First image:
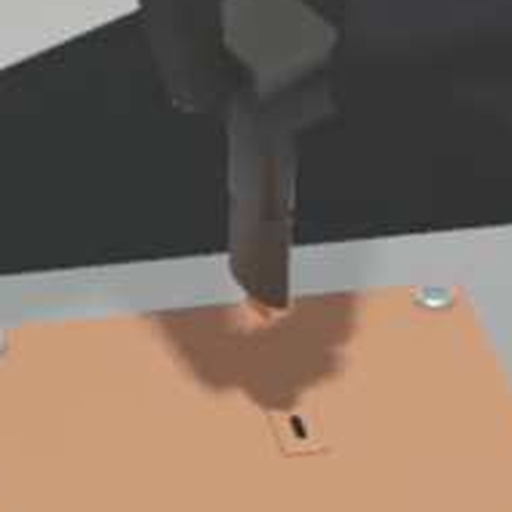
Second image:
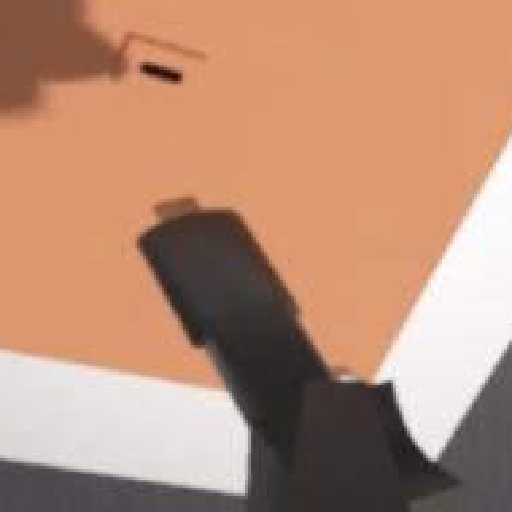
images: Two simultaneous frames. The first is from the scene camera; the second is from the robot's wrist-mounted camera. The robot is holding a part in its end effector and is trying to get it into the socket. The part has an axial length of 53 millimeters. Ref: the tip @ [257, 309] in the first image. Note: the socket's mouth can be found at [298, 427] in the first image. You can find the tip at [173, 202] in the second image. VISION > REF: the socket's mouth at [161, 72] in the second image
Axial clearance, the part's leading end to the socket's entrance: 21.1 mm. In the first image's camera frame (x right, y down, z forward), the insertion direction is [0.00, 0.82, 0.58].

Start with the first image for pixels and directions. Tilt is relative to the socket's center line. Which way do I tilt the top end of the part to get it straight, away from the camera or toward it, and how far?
Away from the camera, 11 degrees

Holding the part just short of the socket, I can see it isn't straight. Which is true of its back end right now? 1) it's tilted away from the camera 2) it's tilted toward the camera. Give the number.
2

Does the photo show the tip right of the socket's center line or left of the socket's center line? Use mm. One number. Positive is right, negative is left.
-6

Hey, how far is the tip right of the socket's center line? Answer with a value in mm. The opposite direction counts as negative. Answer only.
-6

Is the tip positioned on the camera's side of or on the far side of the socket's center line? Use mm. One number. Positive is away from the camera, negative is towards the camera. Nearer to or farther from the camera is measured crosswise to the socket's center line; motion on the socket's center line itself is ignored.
-1

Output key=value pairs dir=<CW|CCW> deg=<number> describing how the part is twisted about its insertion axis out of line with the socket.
dir=CCW deg=25

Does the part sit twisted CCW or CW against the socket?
It sits twisted 25° CCW.

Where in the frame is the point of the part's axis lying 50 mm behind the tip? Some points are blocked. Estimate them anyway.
[264, 40]

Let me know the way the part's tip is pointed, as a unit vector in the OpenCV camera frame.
[0.01, 0.69, 0.72]

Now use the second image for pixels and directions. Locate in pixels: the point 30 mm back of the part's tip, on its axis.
[278, 380]

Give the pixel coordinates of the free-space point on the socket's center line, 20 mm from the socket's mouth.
[195, 151]

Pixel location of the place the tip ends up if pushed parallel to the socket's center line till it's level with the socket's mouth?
[139, 116]

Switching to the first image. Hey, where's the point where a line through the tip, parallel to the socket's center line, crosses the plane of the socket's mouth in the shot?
[254, 430]
